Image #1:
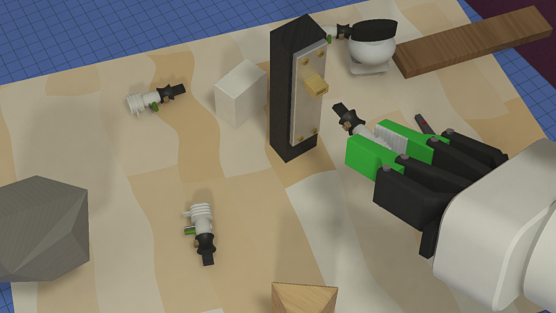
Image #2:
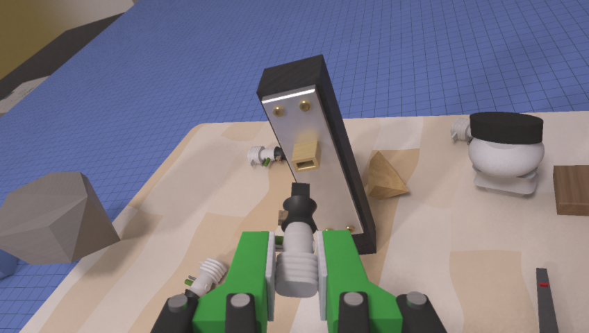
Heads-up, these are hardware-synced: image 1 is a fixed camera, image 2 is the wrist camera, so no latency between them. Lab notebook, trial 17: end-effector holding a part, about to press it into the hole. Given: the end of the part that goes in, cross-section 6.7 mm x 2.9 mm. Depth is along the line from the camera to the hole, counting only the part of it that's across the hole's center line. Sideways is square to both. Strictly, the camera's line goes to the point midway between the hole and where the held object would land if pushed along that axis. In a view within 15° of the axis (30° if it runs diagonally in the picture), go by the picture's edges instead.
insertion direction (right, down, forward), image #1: [-0.57, -0.68, 0.47]
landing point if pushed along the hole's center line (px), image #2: (304,160)
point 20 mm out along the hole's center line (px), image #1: (342,114)
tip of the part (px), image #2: (300,185)
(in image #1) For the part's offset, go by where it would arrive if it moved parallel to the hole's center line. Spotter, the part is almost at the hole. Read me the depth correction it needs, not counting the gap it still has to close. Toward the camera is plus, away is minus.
-1.9 mm
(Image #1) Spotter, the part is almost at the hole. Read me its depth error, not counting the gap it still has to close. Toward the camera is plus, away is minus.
+1.9 mm
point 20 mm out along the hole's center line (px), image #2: (300,200)
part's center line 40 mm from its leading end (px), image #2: (296,284)
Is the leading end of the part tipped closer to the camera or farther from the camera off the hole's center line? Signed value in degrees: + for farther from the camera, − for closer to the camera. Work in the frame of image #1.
-6.5
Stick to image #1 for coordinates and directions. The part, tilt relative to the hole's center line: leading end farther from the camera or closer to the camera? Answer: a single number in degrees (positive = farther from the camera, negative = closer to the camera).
-6.5
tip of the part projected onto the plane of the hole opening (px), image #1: (322,89)
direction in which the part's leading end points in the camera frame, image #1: [-0.59, -0.72, 0.36]
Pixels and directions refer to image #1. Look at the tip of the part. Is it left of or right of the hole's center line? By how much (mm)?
right, 1.2 mm
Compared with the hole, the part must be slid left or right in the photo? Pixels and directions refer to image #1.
Left
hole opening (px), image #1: (321,92)
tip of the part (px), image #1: (336,105)
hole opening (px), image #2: (305,164)
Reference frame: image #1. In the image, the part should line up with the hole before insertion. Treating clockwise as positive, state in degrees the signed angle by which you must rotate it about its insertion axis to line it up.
-23.0°
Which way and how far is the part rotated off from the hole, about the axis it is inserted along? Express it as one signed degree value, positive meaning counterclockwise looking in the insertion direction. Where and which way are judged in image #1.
-23.0°
